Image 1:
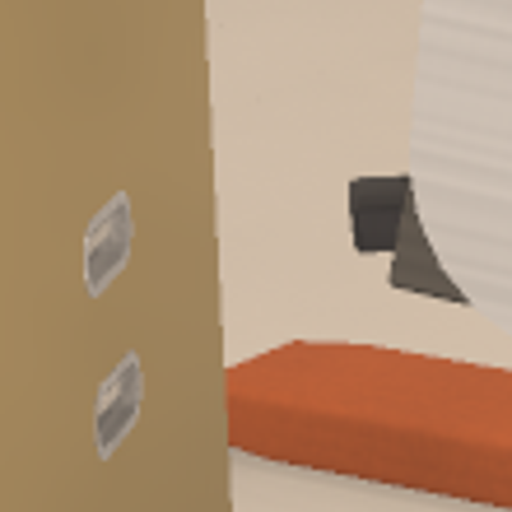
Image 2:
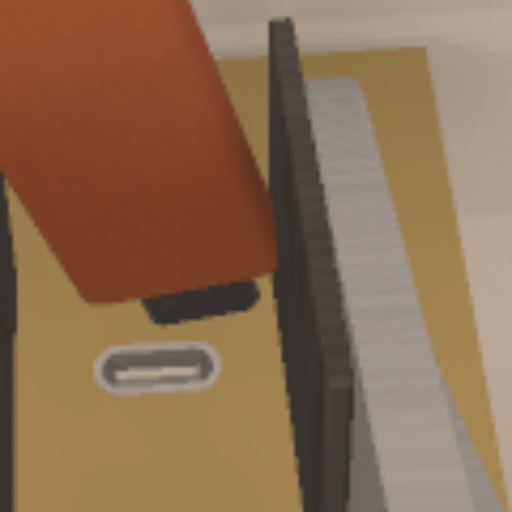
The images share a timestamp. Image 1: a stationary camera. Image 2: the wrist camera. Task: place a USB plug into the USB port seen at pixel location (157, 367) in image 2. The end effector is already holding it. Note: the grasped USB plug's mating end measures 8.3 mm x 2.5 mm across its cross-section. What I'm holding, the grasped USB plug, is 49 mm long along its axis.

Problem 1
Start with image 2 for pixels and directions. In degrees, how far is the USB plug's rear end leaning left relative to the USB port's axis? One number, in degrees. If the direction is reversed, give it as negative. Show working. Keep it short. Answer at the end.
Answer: Tip at [204, 304]
30 mm back along its center line: [84, 73]
If it were straight, that would be at [202, 52]
The difference has a component of 119.1 px left
At about 16.96 px/mm, that's 119.1 / 16.96 = 7.0 mm
Its rear end leans asin(7.0 / 30) = 13° that way, so its tip points right
So: 13

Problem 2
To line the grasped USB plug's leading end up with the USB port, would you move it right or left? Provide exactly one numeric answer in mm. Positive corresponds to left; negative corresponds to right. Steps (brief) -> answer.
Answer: Tip at [204, 304], USB port at [157, 367]
Gap along the axis ≈ 14.6 mm
Pushed straight in, it lands at [205, 396]
Its miss has a component of 47.0 px right
Scale that way ≈ 12.62 px/mm
Offset = 47.0 / 12.62 = 3.7 mm
So: 3.7

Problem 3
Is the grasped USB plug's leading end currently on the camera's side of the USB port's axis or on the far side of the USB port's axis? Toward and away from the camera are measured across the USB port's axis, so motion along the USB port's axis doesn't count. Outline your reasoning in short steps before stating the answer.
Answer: Image 2: tip at [204, 304], USB port at [157, 367]
Image 1: tip at [351, 215], USB port at [107, 243]
Let g be the gap along the axis, d the offset away from image 2's camera, and s the offset to the right in image 2
s ≈ 3.7 mm
In image 2 it looks 4.3 mm out along the axis: 0.46 g + 0.89 d - 0.02 s = 4.3
In image 1 it looks 13.0 mm out along the axis: 0.97 g + 0.06 d - 0.25 s = 13.0
Solving: g = 14.5 mm, d = -2.6 mm
So: Camera's side

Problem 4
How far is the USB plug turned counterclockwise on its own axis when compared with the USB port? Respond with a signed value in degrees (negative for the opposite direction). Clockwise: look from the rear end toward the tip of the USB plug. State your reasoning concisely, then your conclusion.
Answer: Across its tip, its midline runs from [150, 314] to [259, 294]
Matched to the USB port, that would run from [150, 314] to [259, 294]
So it's rolled about 0°
So: 0

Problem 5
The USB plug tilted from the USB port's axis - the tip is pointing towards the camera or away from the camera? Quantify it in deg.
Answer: 1 deg away

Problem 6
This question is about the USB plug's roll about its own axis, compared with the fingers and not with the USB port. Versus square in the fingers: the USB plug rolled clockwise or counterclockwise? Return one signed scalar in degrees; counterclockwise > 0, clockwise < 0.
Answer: 0
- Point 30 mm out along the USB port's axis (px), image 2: [146, 156]
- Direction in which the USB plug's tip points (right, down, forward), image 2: [0.26, 0.55, 0.80]
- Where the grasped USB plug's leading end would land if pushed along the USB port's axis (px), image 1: [87, 212]
